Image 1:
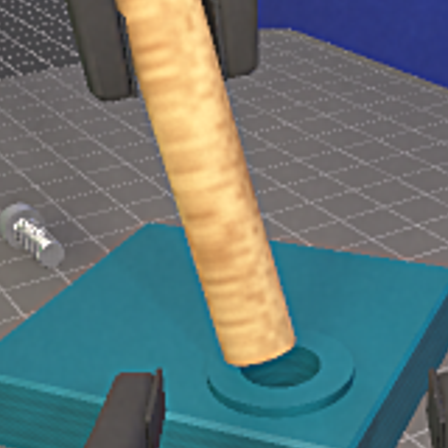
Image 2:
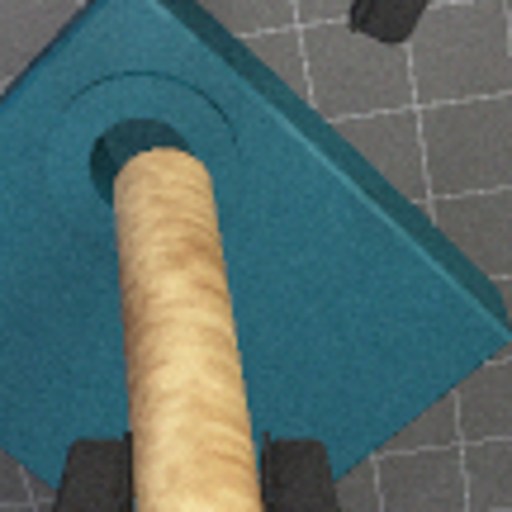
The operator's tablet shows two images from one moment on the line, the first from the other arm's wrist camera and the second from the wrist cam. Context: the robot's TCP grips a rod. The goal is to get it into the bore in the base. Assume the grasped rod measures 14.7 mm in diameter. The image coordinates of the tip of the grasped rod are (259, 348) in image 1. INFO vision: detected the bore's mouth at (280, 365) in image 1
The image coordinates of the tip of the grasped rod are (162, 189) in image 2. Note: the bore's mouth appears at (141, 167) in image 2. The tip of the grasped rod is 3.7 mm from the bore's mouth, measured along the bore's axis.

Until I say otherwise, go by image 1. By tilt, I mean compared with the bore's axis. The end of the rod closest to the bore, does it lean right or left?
It leans right.
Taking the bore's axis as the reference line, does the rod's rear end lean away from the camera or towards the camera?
away
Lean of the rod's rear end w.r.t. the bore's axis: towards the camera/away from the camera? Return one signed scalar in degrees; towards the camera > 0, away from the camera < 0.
-11
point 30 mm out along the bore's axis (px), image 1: (273, 228)
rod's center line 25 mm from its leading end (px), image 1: (224, 229)
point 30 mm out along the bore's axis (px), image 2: (119, 251)
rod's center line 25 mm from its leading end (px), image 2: (174, 298)
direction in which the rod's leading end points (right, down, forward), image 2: [-0.09, -0.72, 0.69]
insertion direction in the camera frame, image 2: [0.05, -0.54, 0.84]
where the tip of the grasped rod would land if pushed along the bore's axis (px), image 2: (164, 180)
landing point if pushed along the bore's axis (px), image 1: (260, 364)
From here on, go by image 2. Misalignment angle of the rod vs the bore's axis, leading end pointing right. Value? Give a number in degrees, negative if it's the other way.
-11
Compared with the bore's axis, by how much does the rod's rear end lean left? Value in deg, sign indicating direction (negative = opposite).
-11
